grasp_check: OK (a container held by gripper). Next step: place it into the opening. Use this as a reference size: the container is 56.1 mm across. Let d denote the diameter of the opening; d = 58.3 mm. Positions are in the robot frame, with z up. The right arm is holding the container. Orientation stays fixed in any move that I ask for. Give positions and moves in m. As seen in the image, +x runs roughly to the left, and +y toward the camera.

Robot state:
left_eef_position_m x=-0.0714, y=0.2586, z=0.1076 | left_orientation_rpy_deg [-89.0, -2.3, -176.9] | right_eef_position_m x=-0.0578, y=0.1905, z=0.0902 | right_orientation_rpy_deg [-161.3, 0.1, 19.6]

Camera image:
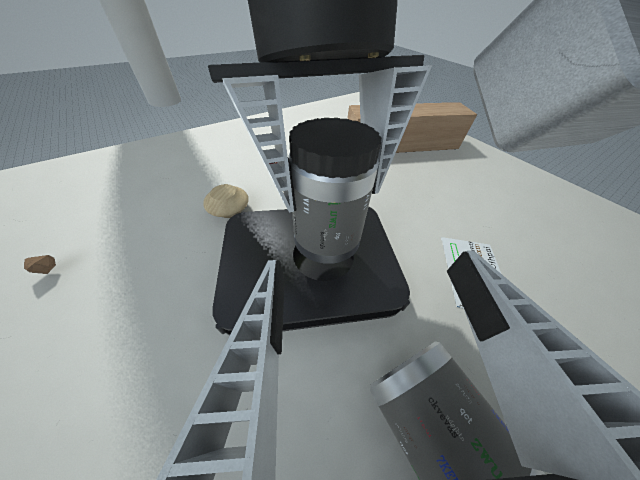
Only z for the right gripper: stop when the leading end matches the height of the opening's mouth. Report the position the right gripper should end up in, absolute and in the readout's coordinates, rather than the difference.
x=-0.0578, y=0.1905, z=0.0652
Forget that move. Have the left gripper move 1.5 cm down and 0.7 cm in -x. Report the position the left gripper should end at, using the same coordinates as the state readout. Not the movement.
x=-0.0784, y=0.2586, z=0.0926
